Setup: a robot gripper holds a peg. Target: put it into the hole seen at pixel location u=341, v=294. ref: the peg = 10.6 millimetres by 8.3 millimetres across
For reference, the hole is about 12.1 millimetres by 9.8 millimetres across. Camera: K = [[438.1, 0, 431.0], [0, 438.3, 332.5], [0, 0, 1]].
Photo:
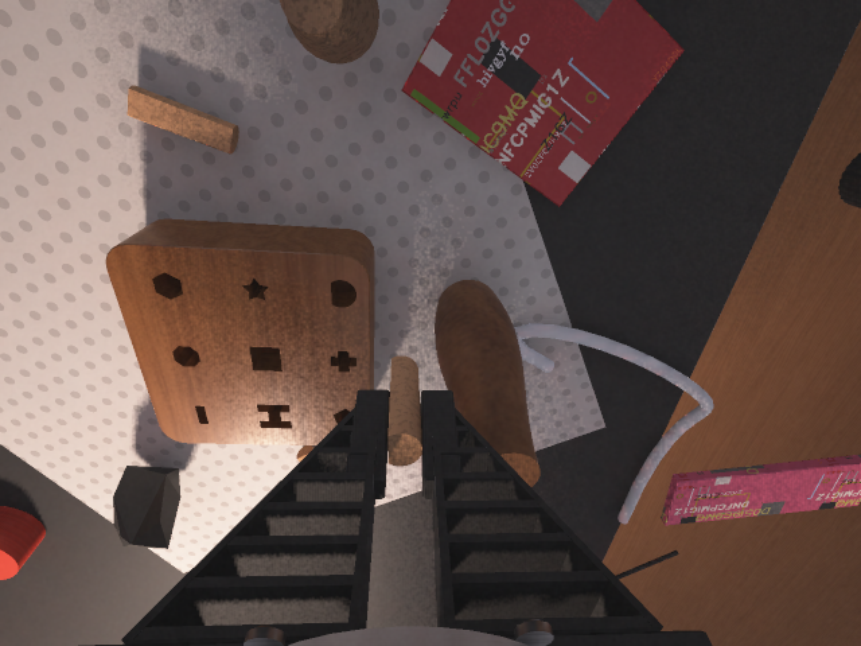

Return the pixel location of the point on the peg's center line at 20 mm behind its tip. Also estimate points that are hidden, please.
(401, 411)
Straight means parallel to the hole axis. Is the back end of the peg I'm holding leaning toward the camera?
Yes.
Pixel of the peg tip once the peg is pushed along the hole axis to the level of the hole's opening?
(402, 303)
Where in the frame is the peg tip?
(401, 370)
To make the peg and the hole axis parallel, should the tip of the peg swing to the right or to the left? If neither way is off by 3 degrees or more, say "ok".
ok
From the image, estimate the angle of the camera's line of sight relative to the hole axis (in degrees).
28
